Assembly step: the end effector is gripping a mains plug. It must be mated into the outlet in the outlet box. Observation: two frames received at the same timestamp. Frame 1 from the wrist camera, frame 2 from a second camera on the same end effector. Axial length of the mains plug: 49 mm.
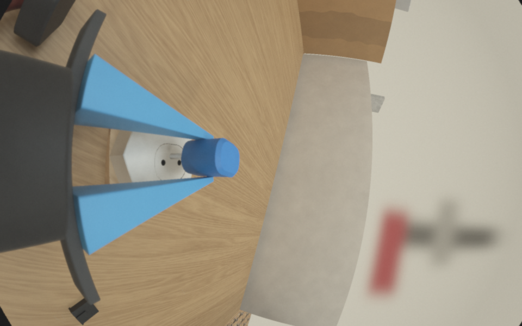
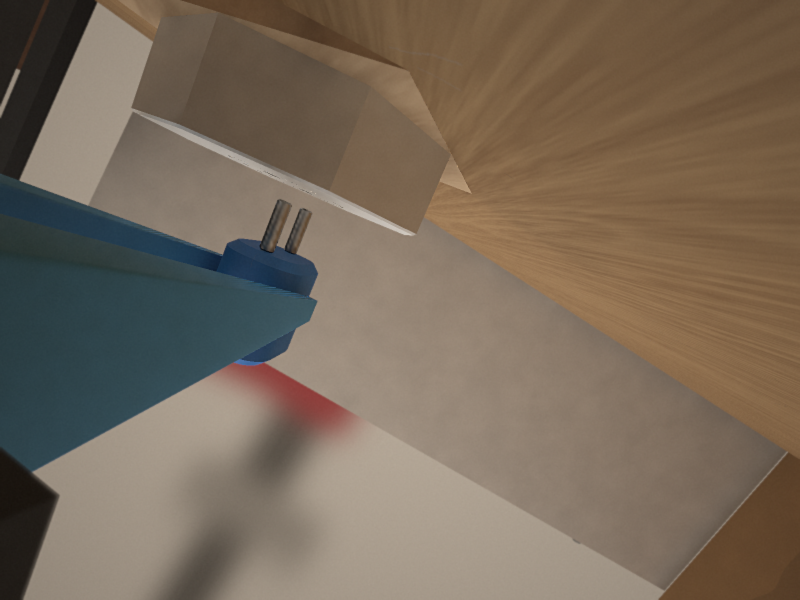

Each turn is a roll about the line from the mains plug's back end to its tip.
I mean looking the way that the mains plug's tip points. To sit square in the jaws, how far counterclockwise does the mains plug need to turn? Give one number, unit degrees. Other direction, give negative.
+11.9
